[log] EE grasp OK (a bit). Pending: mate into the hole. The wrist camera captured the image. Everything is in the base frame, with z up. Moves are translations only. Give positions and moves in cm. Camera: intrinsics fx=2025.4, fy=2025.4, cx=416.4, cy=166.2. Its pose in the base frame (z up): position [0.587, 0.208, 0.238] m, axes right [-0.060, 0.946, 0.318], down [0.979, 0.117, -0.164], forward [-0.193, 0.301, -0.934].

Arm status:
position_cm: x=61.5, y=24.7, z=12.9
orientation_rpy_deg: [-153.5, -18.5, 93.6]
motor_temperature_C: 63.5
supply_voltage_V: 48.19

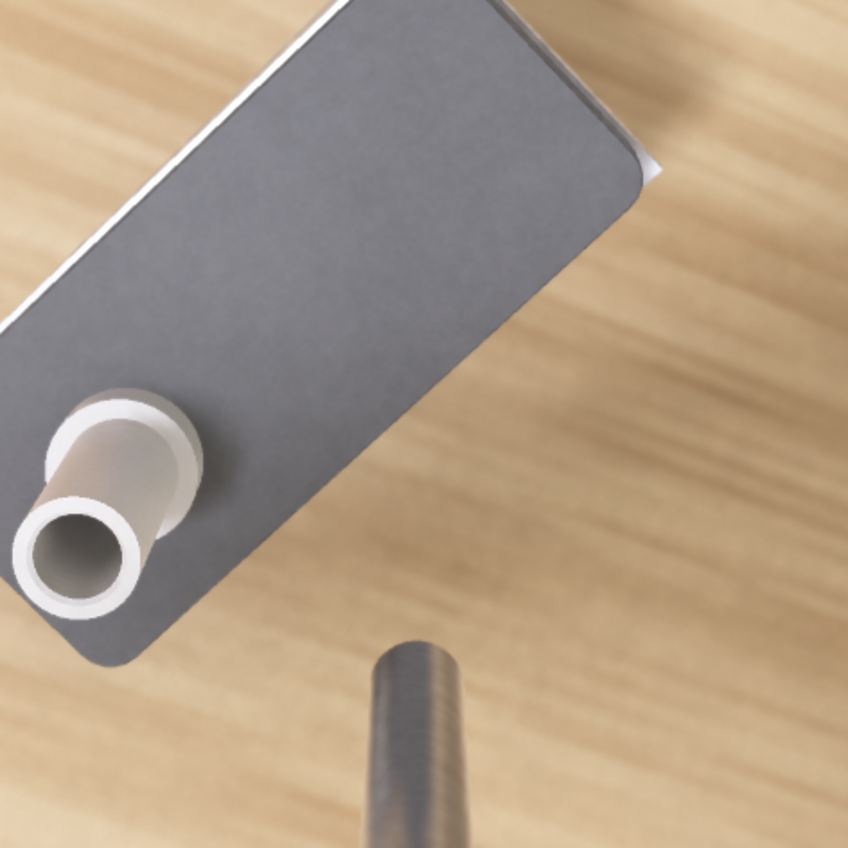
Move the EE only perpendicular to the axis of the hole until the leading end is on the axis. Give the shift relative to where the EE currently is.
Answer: x=-0.1, y=-3.0, z=-1.0

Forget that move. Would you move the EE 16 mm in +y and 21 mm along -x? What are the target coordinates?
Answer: x=59.4, y=26.3, z=12.9
